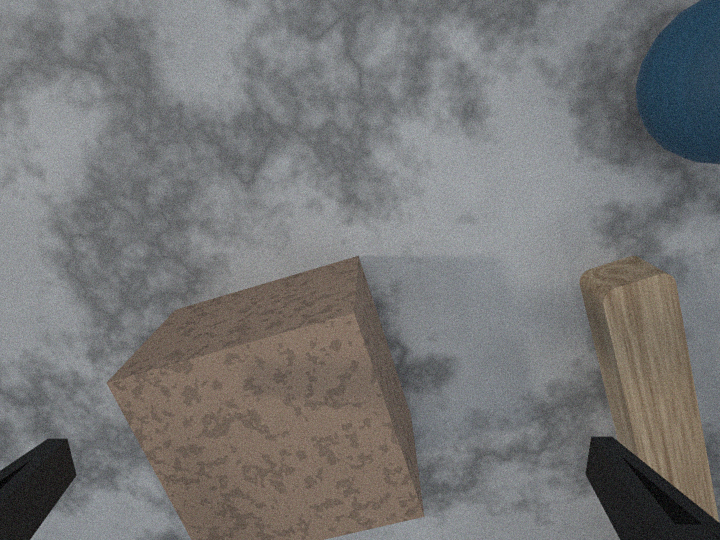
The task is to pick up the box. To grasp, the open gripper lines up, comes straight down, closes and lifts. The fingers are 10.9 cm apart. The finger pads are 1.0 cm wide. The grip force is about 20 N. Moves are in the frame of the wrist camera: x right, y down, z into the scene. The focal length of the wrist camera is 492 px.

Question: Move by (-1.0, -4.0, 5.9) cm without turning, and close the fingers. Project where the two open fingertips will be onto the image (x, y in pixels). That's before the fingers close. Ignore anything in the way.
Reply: (145, 270) and (474, 266)

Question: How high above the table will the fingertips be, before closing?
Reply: 1.7 cm

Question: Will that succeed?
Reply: No

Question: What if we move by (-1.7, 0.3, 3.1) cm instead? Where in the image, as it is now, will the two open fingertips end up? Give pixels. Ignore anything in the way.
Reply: (75, 424) and (470, 423)

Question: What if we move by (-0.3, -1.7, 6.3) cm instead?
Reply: (170, 338) and (491, 335)
